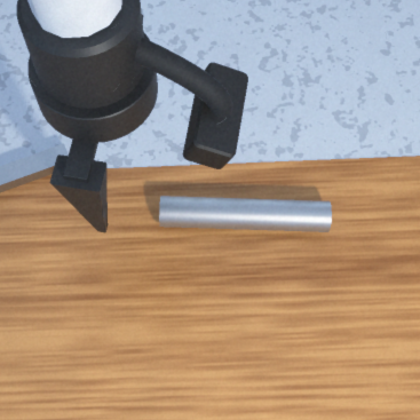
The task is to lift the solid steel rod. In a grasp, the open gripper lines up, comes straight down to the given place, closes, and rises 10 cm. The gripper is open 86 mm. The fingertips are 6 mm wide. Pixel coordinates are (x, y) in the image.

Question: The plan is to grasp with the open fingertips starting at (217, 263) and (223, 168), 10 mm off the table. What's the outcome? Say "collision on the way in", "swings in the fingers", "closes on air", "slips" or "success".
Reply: success
